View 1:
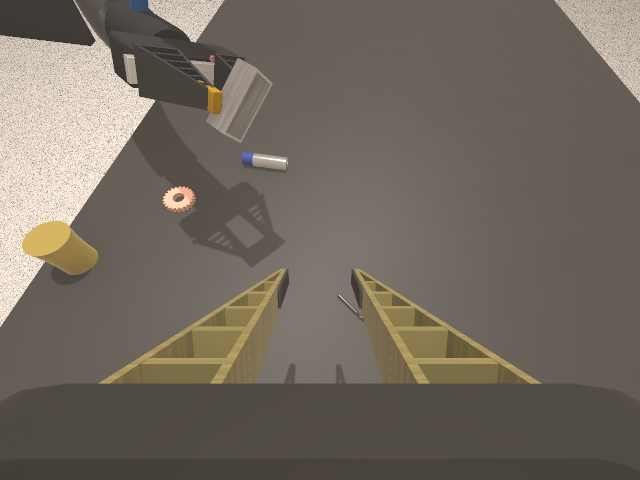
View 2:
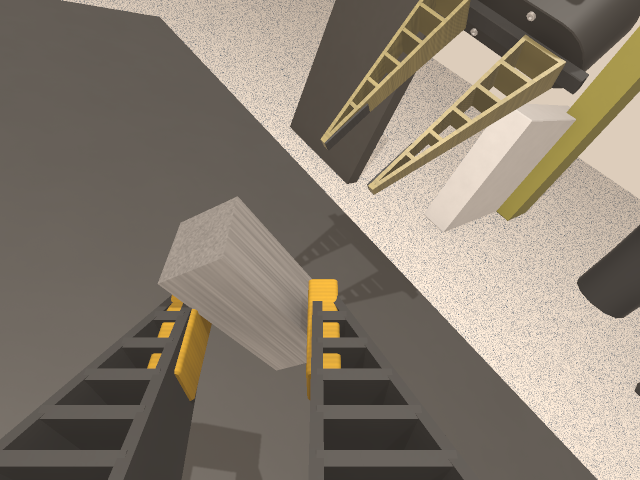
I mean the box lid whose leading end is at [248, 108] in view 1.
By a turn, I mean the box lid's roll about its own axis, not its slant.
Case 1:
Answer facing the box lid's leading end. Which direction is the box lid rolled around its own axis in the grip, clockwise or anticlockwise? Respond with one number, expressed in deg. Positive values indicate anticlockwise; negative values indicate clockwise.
-29
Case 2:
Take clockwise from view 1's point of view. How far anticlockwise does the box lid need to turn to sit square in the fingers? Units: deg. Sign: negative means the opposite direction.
29
